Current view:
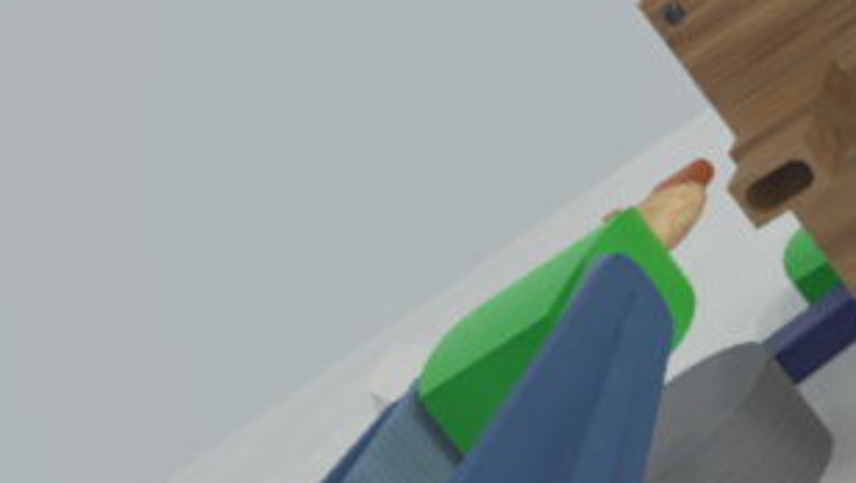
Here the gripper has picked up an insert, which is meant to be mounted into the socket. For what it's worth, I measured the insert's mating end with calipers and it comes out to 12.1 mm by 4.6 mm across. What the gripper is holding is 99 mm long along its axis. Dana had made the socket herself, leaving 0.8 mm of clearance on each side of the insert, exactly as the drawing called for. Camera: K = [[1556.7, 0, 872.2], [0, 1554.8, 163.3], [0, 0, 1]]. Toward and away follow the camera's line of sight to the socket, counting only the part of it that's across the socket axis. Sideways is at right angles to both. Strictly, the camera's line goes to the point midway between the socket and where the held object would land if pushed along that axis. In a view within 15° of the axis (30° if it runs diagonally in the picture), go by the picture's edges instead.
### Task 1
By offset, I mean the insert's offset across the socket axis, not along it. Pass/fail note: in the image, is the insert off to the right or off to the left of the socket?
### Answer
Off to the left
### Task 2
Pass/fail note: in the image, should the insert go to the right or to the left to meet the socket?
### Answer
To the right
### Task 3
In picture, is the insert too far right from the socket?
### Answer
No
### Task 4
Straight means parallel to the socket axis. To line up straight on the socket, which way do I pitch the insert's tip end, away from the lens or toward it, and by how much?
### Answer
Toward the lens, 7°
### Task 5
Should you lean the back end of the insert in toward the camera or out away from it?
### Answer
away
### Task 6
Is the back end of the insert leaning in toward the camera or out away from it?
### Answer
toward
